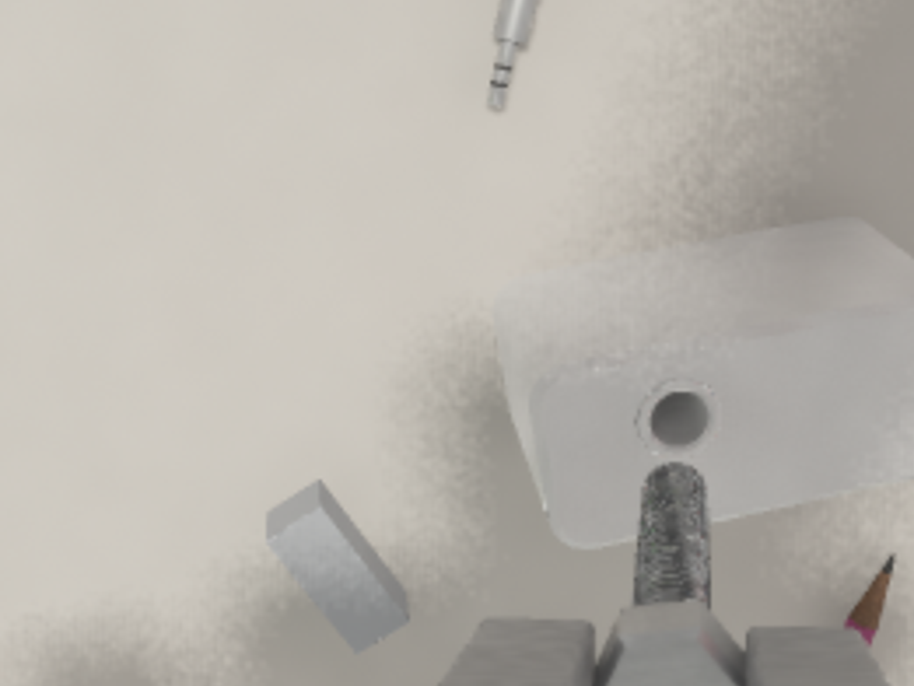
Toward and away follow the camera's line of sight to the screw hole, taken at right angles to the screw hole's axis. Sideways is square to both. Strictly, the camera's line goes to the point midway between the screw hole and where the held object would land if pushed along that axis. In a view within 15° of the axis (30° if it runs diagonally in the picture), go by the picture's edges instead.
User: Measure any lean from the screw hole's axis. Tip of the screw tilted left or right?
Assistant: Right
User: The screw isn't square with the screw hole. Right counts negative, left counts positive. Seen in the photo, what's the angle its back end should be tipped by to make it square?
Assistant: -9.9°
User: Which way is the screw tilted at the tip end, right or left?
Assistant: Right
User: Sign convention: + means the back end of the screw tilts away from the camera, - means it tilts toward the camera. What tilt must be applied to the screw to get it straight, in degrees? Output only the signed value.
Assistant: +11.7
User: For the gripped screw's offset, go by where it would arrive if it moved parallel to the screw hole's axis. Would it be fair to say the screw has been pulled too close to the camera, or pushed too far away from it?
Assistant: pulled
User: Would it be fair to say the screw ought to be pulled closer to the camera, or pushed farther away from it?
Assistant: pushed
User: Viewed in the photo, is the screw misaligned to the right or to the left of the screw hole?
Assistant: Left
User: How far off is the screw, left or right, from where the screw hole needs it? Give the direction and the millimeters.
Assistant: 6.6 mm left
